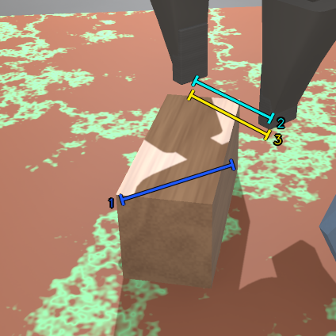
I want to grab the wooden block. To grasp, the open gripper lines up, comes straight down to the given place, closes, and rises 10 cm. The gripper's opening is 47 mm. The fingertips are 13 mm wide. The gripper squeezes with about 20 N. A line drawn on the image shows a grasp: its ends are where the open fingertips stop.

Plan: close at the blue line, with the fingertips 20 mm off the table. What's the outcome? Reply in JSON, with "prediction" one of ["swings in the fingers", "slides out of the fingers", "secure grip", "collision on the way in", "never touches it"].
{"prediction": "collision on the way in"}
